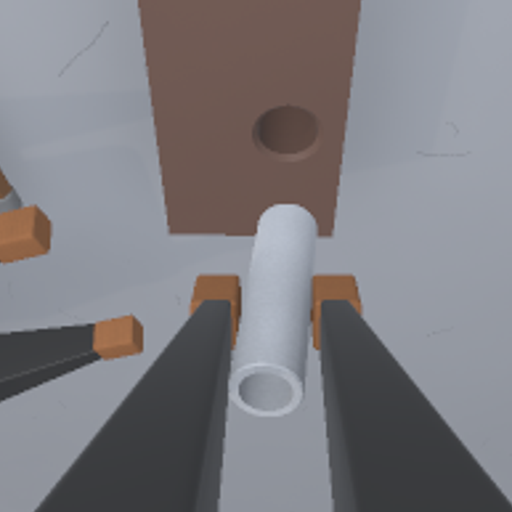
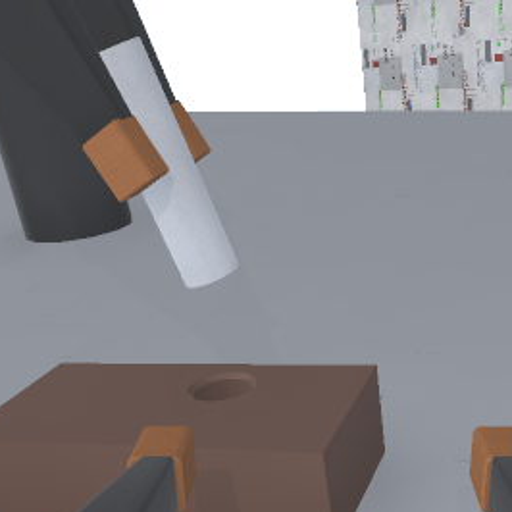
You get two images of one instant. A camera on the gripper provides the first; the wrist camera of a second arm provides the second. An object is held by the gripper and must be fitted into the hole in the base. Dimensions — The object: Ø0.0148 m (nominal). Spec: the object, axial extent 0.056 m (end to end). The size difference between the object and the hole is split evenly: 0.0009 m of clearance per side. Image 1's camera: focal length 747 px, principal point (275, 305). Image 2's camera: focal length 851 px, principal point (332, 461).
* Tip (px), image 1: (287, 229)
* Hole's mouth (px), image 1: (287, 134)
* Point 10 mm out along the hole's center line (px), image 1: (288, 159)
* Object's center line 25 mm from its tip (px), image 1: (279, 291)
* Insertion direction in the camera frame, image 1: [0.00, -0.79, 0.61]
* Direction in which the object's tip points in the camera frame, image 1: [0.09, -0.63, 0.77]
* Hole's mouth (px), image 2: (221, 386)
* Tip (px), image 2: (212, 274)
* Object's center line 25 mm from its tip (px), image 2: (169, 181)
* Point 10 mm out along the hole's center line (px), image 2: (215, 352)
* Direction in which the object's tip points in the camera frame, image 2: [0.35, 0.81, 0.46]
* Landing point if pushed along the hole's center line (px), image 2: (233, 386)
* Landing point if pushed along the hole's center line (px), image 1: (286, 144)
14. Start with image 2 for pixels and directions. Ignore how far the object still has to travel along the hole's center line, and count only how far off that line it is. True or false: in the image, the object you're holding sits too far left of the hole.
False
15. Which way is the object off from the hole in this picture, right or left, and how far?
Right, 3.0 mm
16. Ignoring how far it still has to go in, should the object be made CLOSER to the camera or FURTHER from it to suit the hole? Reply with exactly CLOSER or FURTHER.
FURTHER
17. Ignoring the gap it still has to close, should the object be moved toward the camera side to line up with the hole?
No
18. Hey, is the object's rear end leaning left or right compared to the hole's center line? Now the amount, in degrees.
14° left
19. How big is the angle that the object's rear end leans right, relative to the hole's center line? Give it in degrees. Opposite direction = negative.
-14
